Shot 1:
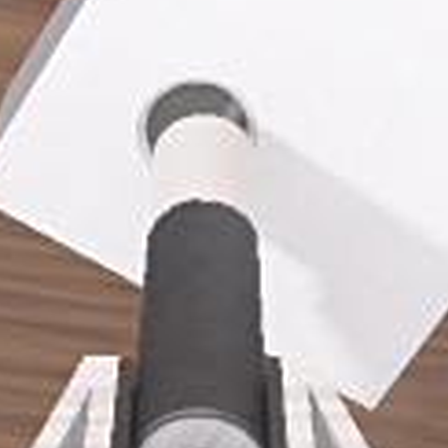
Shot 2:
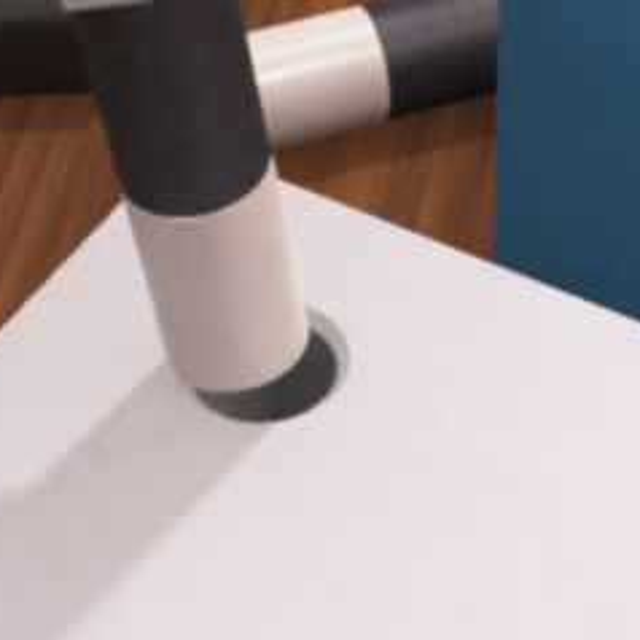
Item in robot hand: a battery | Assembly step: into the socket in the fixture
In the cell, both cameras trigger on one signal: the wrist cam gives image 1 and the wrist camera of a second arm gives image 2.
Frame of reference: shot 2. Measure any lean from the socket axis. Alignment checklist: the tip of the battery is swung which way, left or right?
right
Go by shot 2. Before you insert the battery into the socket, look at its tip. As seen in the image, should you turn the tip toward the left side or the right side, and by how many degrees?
The left side, 6.9 degrees
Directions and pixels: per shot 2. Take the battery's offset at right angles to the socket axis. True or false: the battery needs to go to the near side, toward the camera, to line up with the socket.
False
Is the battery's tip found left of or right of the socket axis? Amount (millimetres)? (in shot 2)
2 mm left
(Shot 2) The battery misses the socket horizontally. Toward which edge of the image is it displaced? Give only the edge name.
left
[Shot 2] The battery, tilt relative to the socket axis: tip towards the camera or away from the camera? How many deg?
0.9 degrees towards
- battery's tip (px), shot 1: [204, 157]
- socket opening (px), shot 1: [197, 133]
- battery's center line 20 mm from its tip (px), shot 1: [202, 273]
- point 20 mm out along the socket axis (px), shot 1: [195, 221]
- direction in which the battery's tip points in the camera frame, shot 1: [0.00, -0.41, 0.91]
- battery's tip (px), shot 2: [237, 343]
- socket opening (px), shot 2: [262, 359]
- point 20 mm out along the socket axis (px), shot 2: [246, 134]
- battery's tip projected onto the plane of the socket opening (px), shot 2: [239, 367]
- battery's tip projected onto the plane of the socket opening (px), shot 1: [204, 148]
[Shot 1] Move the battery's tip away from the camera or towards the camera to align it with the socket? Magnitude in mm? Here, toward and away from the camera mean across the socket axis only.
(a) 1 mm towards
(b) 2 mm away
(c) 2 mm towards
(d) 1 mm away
c
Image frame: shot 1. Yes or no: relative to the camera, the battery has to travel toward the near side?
Yes
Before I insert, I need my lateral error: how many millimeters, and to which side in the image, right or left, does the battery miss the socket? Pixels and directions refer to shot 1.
1 mm, right
